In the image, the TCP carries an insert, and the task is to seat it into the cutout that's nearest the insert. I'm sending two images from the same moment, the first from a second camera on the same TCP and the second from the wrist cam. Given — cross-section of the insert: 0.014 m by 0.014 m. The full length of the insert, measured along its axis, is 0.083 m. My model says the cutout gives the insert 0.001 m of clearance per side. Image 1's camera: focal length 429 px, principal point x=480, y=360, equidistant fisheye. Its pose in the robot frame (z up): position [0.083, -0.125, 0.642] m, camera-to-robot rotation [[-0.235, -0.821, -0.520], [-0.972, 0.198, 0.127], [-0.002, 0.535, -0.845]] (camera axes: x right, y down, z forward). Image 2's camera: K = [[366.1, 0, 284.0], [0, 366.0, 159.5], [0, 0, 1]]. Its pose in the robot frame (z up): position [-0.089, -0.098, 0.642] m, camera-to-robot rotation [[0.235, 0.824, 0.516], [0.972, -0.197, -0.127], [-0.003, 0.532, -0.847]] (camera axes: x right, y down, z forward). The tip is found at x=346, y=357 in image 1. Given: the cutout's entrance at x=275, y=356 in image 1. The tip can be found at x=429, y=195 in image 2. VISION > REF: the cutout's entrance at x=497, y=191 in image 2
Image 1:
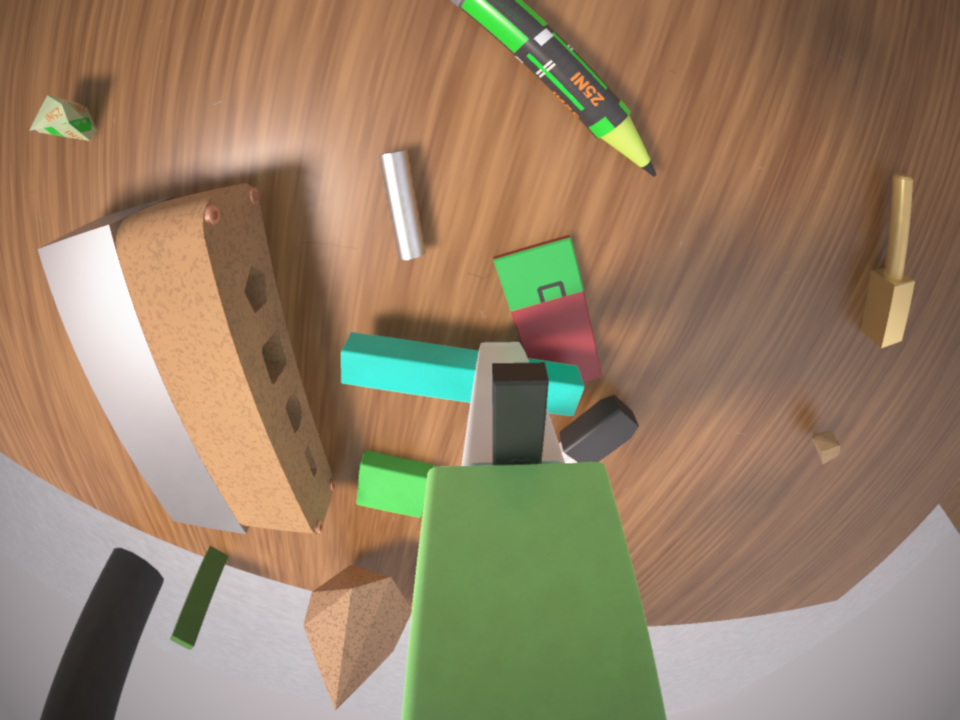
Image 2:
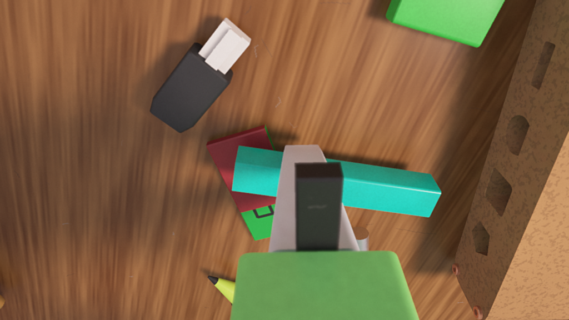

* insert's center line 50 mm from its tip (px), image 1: x=485, y=378
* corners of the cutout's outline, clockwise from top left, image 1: x=278, y=327, x=287, y=363, x=272, y=386, x=261, y=349
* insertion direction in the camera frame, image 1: [-1.00, 0.02, 0.01]
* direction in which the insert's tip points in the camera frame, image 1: [-0.99, -0.15, -0.09]
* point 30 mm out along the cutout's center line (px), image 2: x=427, y=193
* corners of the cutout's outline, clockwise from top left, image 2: x=493, y=166, x=512, y=188, x=501, y=218, x=484, y=195
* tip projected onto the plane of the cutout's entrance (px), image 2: x=499, y=194
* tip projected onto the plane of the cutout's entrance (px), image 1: x=273, y=358
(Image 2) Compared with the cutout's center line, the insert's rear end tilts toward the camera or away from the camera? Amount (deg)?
toward, 7°
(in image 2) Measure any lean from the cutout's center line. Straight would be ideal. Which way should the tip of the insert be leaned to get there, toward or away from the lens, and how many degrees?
Toward the lens, 7°
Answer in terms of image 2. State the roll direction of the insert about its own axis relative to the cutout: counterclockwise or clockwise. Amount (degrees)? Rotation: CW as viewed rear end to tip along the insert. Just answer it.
0°
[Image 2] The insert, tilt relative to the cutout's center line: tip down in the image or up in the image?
down
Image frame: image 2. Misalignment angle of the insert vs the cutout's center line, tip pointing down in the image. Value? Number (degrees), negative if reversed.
9
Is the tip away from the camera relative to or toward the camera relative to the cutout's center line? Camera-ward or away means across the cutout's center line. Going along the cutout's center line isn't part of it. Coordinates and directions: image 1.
toward
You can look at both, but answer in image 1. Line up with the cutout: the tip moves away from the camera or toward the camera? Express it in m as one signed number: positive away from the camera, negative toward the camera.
0.001
